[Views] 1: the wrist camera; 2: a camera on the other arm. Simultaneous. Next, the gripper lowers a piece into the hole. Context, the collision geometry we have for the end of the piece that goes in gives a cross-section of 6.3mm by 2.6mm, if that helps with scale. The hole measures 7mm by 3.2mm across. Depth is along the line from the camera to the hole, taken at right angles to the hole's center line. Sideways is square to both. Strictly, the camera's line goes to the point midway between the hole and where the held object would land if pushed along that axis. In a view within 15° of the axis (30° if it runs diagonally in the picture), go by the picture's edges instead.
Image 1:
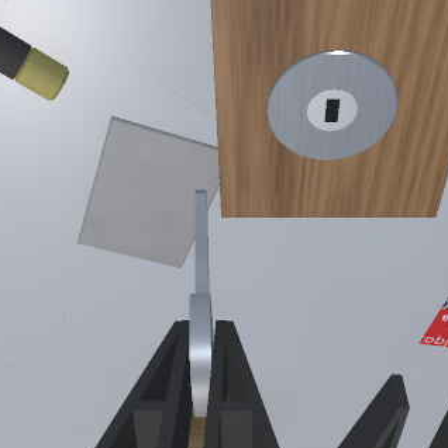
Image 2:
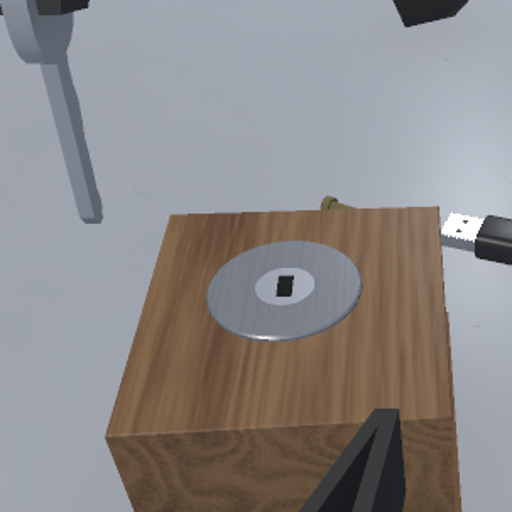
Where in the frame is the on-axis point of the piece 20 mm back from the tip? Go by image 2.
[71, 126]
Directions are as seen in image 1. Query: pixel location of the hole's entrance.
[332, 110]
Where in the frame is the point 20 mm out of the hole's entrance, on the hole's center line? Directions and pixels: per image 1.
[339, 163]
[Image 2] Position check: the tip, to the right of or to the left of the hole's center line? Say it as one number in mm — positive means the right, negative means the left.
-32
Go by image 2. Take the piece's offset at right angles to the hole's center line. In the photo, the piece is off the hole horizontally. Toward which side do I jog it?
The right side
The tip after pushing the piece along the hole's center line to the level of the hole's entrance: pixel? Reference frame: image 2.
[124, 312]
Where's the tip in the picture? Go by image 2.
[94, 220]
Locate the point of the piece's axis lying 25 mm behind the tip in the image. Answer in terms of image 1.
[202, 275]
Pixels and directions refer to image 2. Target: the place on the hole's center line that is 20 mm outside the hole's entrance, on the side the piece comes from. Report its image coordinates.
[271, 208]
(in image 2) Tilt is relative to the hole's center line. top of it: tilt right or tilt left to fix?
left
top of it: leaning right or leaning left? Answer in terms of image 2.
right
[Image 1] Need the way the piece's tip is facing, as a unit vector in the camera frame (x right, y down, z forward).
[-0.06, -0.73, 0.68]
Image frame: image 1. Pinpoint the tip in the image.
[201, 192]
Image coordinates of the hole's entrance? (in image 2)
[285, 286]
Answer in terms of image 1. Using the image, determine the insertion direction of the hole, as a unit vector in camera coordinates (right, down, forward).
[0.00, -0.74, 0.67]
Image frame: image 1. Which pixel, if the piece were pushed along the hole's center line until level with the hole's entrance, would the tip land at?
[205, 131]
